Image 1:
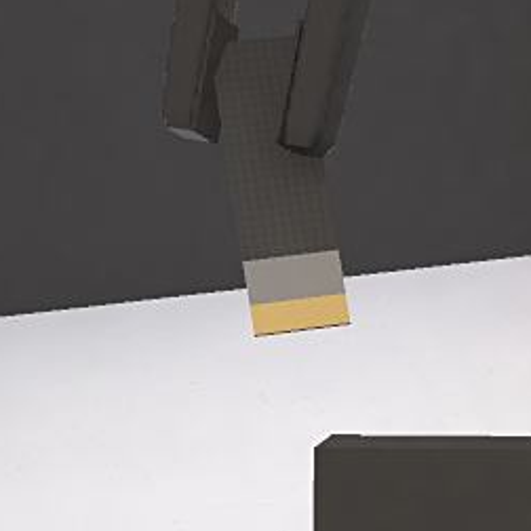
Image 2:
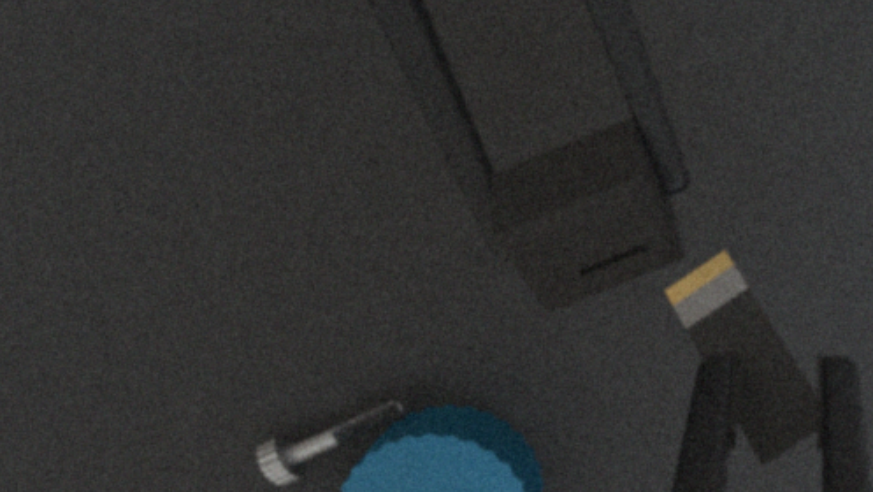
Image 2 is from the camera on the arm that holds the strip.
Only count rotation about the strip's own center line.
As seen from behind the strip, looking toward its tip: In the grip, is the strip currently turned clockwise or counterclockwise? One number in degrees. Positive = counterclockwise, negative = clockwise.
23

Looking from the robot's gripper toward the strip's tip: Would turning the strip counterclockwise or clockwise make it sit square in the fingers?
clockwise

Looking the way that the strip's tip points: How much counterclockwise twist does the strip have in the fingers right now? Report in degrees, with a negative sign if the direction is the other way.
23

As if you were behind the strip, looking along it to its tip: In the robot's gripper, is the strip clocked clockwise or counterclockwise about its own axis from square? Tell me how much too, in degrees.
counterclockwise, 23°
